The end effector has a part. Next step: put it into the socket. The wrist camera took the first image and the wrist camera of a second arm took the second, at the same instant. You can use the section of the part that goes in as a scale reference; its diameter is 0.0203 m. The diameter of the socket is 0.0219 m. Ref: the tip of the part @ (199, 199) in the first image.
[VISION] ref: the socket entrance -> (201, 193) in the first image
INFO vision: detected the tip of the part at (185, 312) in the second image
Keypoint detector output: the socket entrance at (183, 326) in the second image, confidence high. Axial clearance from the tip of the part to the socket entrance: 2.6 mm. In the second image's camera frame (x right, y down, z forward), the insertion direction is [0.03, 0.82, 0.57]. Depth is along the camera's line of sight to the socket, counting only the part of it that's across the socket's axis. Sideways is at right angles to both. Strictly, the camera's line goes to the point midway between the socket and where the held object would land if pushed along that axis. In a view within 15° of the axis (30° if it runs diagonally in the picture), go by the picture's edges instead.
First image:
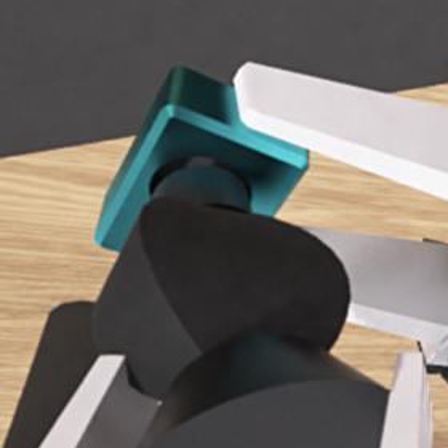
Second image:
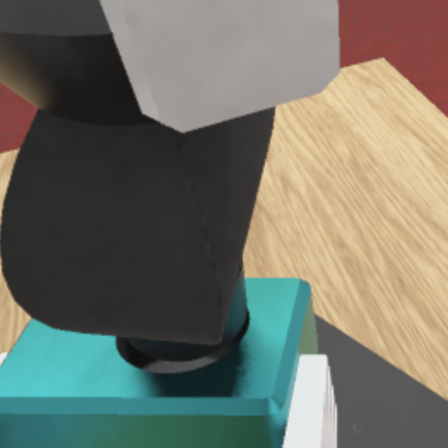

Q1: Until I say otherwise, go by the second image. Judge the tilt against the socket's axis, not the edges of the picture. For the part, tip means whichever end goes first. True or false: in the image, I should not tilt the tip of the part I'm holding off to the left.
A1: True
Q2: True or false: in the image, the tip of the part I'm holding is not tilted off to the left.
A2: False
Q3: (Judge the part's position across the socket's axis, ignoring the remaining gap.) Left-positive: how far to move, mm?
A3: 0.7 mm
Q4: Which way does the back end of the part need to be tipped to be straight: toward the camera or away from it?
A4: The back end needs to be tipped away from the camera.
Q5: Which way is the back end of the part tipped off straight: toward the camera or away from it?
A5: The back end is tipped toward the camera.
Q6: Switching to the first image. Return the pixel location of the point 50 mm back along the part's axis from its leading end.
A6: (247, 375)
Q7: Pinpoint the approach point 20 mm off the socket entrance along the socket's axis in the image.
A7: (192, 258)
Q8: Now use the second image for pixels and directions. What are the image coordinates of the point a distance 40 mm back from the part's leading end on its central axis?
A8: (149, 126)
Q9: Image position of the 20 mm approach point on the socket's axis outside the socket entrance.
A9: (159, 227)
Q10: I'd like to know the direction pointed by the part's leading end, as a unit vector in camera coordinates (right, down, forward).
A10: [-0.09, 0.67, 0.74]
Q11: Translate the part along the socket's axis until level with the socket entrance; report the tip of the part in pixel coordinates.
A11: (188, 324)
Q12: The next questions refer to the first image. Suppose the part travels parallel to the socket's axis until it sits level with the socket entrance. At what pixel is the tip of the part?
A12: (200, 191)
